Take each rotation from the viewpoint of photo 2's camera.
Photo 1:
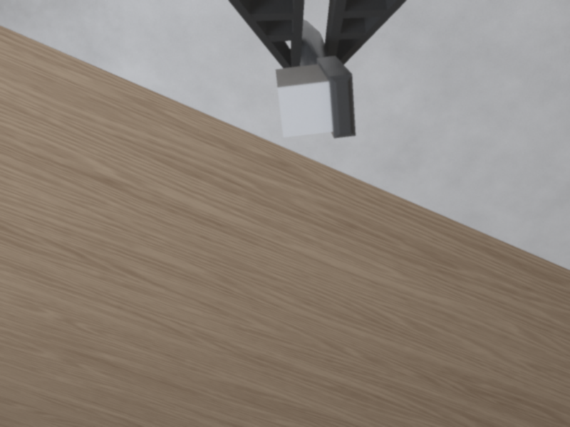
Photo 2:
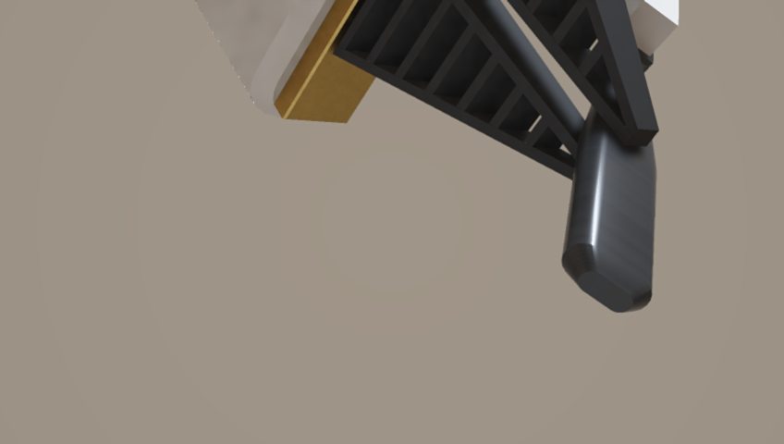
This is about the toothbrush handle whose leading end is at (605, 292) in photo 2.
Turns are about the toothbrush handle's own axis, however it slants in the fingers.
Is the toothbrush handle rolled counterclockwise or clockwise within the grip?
Clockwise

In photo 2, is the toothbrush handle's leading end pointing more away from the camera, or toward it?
Toward
